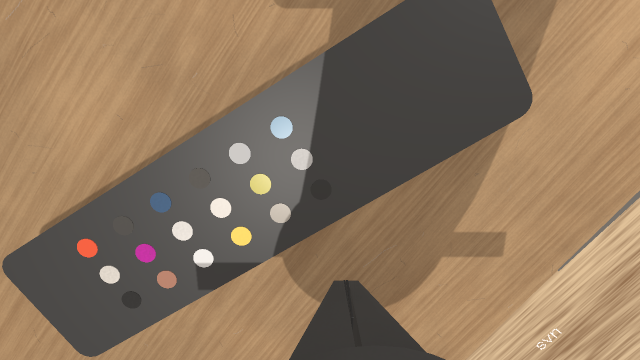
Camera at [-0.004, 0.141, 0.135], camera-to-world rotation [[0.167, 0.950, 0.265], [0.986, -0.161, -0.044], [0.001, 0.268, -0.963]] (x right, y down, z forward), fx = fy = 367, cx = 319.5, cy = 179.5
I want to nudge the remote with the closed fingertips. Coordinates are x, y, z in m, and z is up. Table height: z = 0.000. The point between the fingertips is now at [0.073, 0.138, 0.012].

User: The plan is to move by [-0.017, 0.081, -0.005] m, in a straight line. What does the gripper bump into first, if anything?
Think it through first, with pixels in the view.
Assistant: Path of the gripper's tip: [345, 286] to [553, 205]
Height above the table: 0.012 m to 0.007 m
Nothing is in the way.
Answer: Nothing
